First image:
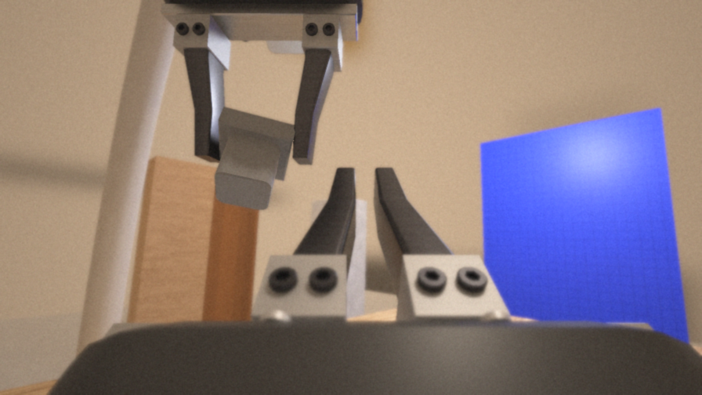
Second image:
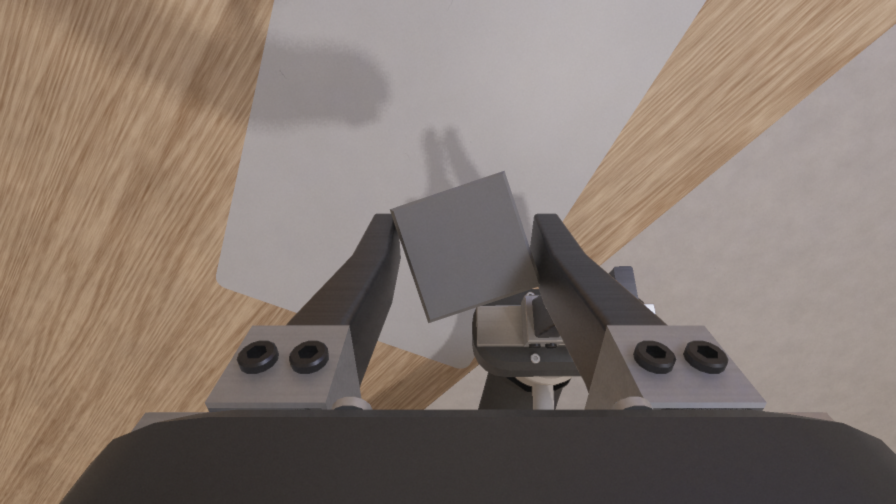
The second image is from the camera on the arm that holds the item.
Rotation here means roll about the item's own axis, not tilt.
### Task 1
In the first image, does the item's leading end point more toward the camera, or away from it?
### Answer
toward
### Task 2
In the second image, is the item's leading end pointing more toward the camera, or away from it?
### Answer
away
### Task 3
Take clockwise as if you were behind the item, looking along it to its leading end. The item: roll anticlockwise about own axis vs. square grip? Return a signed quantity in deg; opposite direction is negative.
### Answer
19
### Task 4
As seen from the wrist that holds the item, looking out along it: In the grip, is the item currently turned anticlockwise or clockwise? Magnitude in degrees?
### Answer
anticlockwise, 19°
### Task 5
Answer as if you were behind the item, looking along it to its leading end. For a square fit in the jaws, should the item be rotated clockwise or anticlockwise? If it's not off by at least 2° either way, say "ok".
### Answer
clockwise
